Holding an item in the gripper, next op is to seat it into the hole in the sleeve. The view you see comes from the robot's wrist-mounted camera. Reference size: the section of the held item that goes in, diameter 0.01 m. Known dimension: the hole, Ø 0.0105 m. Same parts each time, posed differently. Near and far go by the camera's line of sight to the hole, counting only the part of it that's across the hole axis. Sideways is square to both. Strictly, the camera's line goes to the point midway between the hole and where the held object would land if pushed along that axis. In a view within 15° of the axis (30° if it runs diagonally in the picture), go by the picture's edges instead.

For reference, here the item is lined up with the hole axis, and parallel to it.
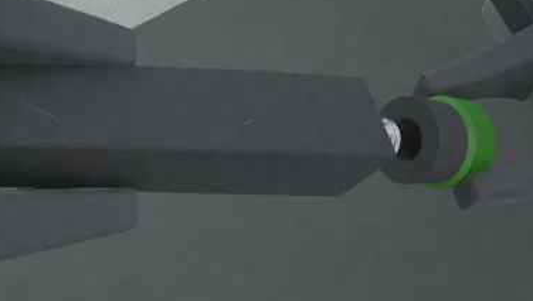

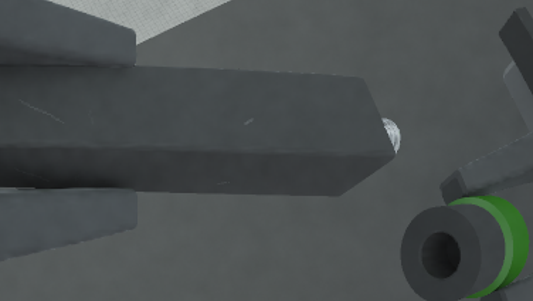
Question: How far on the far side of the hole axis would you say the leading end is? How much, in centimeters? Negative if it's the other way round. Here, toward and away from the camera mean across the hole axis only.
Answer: 1.34
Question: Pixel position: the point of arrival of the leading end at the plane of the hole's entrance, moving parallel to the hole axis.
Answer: (386,139)
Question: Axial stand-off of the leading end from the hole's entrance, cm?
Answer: 0.04 cm

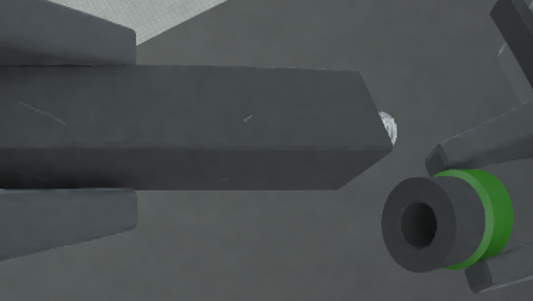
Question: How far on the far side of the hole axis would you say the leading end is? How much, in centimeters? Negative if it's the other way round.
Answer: 0.98
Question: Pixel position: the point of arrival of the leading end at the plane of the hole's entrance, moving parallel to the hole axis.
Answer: (383,132)
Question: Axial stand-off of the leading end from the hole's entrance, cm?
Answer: 0.03 cm

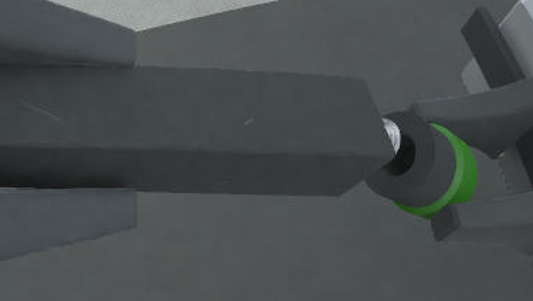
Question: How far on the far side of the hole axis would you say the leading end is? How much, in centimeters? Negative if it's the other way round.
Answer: 0.14
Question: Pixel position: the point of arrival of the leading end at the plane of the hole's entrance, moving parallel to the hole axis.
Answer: (395,144)
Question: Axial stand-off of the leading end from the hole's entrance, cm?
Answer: 0.51 cm

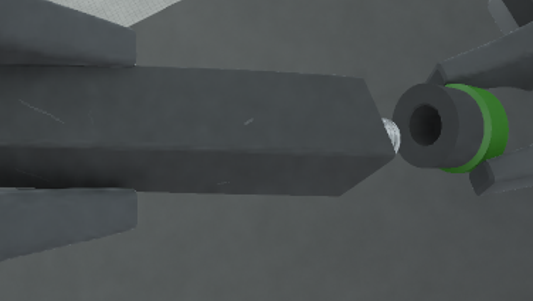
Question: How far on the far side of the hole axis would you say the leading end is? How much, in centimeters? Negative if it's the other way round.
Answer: 0.12
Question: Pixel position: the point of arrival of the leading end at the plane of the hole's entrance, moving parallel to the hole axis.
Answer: (419,140)
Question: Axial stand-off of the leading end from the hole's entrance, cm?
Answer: 1.50 cm

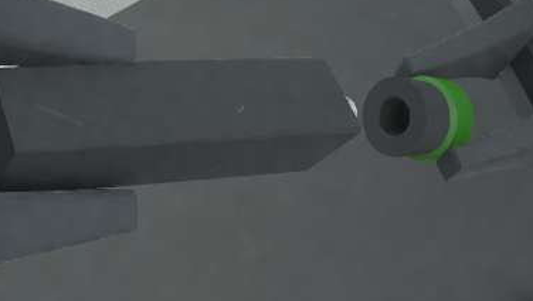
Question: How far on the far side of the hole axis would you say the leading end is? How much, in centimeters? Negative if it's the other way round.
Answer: 0.48
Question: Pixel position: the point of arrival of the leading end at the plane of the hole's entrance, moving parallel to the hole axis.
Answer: (379,115)
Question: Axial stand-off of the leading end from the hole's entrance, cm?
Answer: 1.73 cm

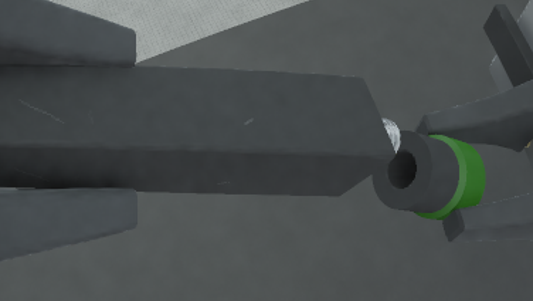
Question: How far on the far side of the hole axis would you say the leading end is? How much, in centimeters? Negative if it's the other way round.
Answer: -0.88
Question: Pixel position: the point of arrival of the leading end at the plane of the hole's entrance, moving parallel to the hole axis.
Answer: (430,151)
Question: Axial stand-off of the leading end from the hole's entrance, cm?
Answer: 1.92 cm
